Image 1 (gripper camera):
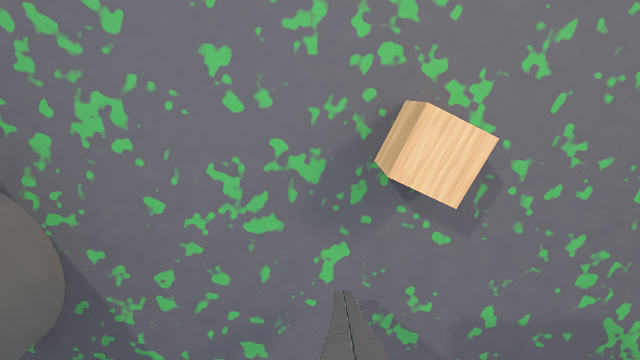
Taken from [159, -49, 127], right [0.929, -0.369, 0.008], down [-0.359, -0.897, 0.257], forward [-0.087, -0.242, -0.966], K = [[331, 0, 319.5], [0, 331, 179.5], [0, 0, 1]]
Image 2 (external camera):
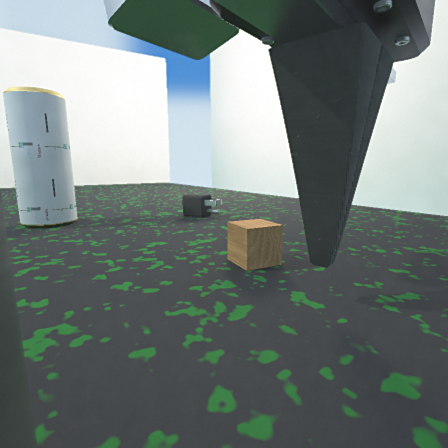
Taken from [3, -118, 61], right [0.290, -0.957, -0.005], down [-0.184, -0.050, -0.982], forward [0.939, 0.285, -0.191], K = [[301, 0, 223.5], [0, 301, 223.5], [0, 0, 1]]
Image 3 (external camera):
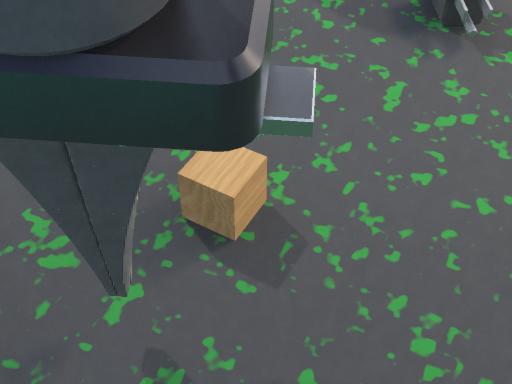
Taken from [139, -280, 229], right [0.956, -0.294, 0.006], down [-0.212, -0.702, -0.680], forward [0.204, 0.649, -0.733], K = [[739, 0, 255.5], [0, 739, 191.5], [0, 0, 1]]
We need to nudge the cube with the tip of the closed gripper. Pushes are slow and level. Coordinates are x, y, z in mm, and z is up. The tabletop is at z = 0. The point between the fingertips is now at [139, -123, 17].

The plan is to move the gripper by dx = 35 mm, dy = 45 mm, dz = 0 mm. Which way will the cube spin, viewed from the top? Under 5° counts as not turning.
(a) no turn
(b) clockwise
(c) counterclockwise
b

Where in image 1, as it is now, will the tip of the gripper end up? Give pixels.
[393, 154]

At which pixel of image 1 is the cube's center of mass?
[429, 150]

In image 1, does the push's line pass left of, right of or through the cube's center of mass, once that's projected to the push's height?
Left of it
